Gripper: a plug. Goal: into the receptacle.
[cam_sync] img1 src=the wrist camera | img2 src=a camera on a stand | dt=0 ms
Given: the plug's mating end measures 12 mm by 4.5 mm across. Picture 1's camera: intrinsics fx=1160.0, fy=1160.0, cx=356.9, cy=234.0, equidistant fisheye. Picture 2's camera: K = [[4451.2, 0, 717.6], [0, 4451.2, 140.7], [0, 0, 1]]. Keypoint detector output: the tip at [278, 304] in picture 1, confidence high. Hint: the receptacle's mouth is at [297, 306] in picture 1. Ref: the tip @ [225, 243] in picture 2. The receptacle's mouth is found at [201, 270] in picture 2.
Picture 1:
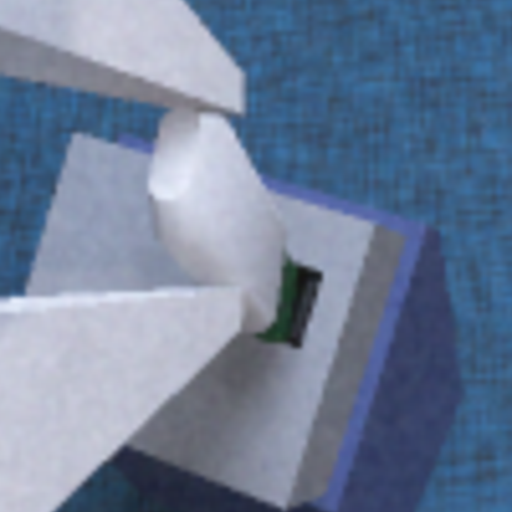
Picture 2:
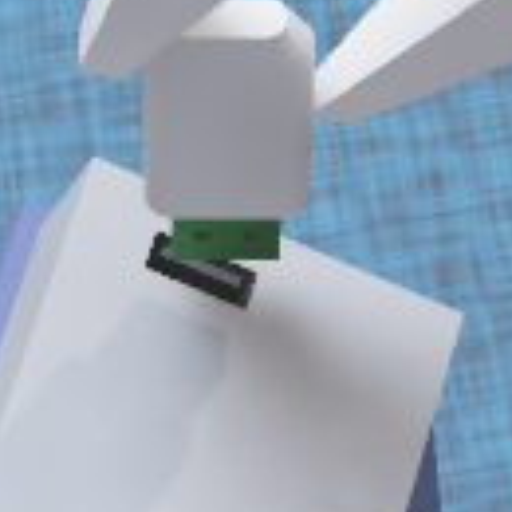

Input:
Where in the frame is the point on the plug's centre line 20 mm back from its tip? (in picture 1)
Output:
[242, 252]

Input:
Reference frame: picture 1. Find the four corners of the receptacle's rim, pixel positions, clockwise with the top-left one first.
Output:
[294, 262], [324, 272], [300, 350], [270, 339]

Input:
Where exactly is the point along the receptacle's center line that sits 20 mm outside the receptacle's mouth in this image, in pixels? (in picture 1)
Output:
[249, 300]

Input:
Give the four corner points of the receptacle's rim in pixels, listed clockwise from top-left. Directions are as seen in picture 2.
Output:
[157, 229], [258, 272], [246, 310], [144, 267]

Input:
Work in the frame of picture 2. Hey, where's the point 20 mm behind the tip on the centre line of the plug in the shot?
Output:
[227, 155]

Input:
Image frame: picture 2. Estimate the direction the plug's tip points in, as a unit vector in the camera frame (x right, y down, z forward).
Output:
[-0.10, 0.50, 0.86]

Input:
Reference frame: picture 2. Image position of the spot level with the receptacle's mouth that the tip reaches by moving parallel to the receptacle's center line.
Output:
[202, 271]

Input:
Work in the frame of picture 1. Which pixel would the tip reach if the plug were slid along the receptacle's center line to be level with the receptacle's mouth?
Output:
[296, 306]

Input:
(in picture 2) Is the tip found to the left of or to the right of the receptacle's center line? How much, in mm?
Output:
0.0 mm

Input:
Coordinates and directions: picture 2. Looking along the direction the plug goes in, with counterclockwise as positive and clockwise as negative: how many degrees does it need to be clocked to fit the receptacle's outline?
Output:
-16.5°

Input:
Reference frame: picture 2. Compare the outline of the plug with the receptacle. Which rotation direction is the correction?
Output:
Clockwise

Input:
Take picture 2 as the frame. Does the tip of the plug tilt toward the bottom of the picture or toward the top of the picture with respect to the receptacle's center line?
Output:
down

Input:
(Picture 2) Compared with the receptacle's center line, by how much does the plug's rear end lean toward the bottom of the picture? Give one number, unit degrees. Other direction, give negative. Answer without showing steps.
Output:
-3.9

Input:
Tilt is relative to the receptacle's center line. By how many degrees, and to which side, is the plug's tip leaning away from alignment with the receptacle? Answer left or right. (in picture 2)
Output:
18.6 degrees, right

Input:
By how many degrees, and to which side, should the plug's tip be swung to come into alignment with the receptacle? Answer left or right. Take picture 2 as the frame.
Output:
18.6 degrees, left

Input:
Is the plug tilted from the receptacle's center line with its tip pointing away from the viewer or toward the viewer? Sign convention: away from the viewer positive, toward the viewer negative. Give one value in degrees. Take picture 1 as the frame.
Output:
+3.3

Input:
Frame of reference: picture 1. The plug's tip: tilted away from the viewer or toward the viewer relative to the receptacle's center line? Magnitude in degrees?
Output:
3.3° away
